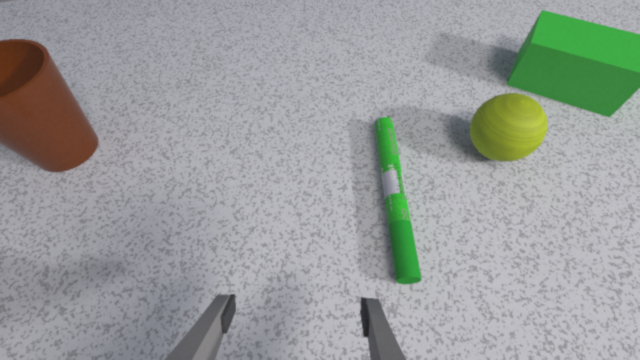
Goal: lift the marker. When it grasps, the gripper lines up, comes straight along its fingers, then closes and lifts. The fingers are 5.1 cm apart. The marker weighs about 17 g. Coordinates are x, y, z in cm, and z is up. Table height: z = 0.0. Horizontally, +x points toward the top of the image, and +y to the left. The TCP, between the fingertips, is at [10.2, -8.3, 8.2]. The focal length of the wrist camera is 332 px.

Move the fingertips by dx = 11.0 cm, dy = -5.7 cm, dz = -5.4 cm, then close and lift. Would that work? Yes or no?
No
